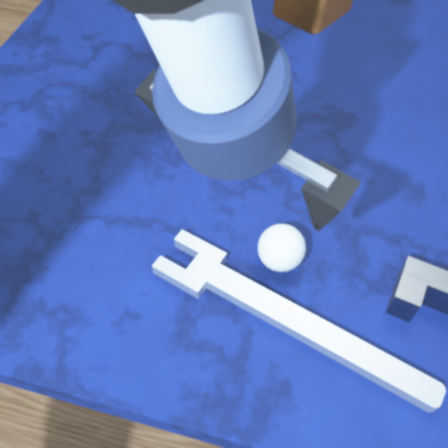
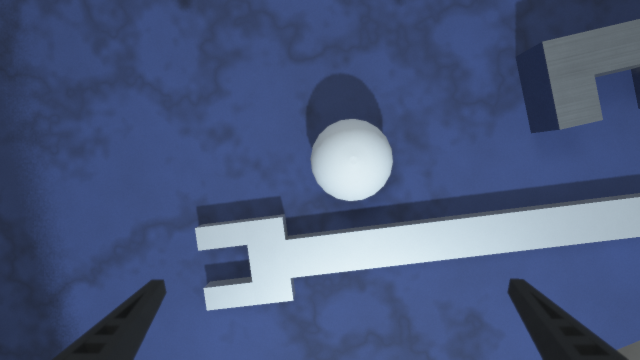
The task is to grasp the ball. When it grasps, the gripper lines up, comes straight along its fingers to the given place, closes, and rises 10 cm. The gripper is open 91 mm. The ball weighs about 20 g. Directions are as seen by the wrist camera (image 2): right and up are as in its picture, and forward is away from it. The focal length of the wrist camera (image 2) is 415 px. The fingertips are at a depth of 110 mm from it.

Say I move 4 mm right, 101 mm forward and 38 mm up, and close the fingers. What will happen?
It's held firmly, and lifts cleanly.

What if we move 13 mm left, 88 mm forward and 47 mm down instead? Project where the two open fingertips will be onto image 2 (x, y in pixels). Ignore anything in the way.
[205, 337] and [396, 338]

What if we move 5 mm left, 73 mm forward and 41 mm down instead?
[215, 335] and [421, 336]
